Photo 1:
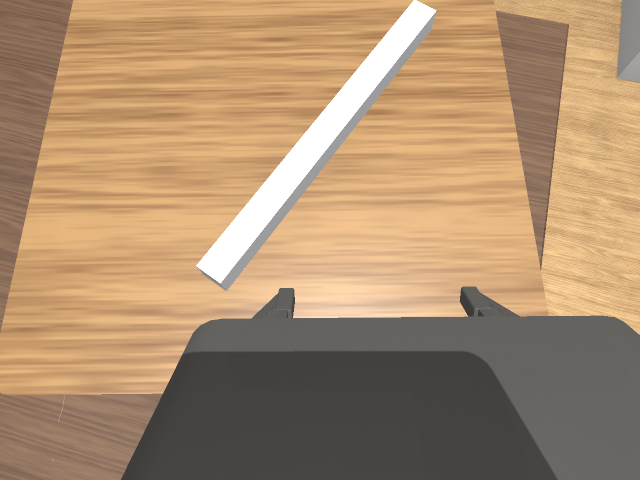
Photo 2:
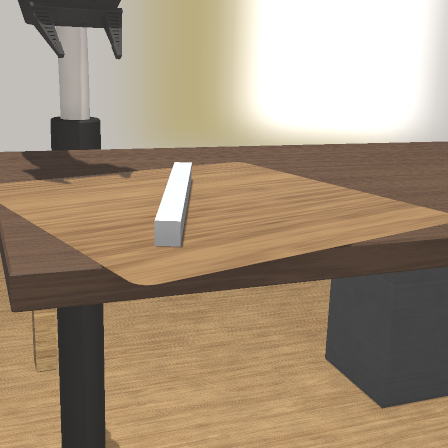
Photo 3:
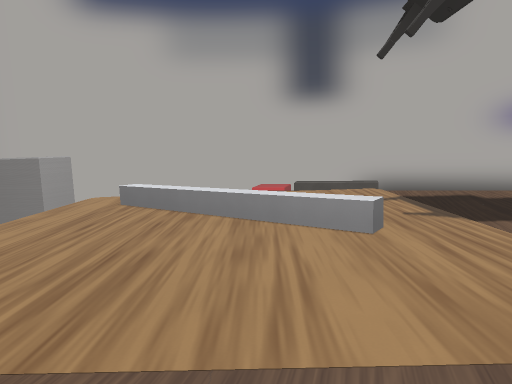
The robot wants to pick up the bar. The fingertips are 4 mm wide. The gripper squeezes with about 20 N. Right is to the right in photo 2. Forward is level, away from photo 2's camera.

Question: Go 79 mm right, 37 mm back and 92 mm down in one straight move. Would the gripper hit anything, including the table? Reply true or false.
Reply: false
